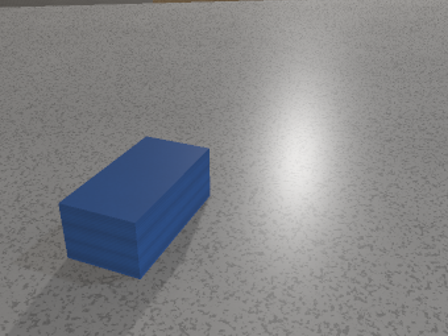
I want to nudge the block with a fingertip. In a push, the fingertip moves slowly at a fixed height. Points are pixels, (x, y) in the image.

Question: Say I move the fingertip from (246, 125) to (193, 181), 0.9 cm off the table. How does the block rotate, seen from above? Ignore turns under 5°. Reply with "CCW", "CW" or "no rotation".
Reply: CW
